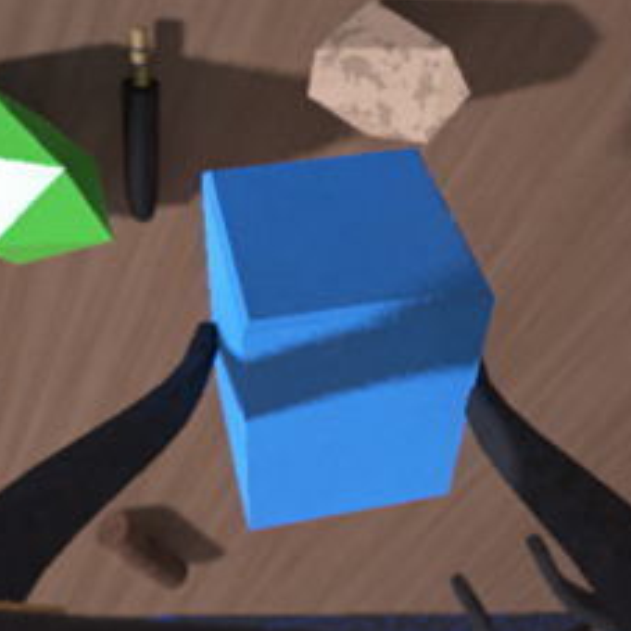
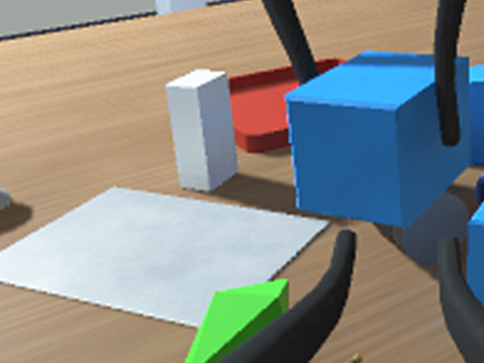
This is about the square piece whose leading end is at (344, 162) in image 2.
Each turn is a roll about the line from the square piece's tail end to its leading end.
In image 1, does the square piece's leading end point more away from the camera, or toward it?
away
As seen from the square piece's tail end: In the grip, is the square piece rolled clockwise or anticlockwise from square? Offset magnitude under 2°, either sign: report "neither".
anticlockwise
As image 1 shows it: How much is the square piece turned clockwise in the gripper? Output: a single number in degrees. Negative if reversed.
-17
